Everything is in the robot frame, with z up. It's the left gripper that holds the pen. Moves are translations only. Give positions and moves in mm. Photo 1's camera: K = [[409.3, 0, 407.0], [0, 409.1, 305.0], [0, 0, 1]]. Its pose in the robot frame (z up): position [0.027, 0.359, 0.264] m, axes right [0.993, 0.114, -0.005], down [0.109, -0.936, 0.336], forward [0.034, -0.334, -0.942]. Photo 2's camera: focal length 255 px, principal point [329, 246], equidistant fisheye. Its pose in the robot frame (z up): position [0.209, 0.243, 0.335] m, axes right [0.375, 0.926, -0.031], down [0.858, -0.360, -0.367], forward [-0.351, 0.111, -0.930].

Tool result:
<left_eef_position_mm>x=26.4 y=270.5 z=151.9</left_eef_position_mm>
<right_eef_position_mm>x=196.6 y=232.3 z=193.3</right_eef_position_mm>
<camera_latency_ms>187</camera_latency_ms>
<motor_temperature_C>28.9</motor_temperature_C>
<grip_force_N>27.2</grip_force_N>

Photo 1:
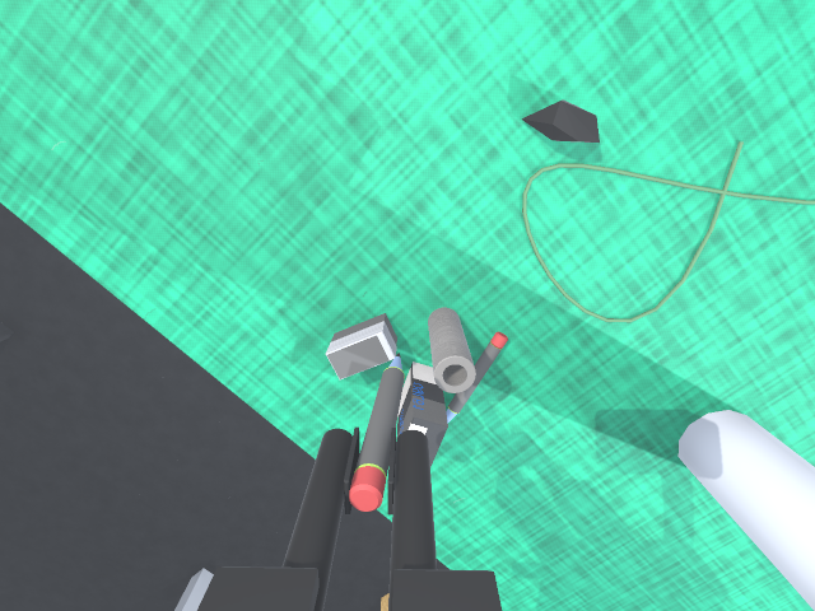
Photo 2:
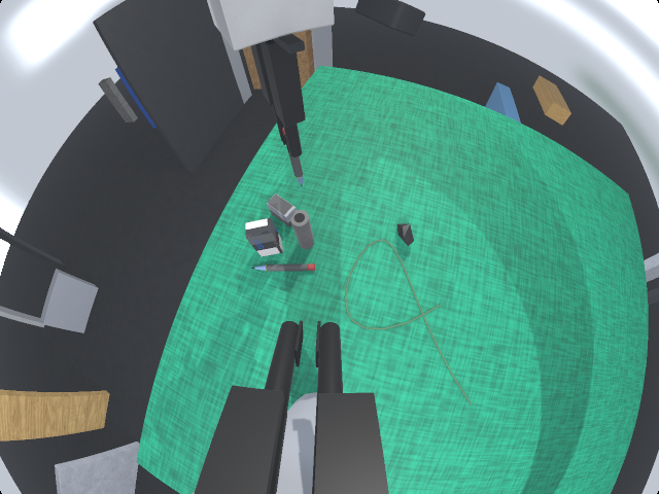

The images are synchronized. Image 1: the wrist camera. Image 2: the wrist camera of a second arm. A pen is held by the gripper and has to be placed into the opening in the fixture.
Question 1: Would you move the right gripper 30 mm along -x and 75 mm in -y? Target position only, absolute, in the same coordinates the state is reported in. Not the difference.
x=166.6 y=157.3 z=193.3
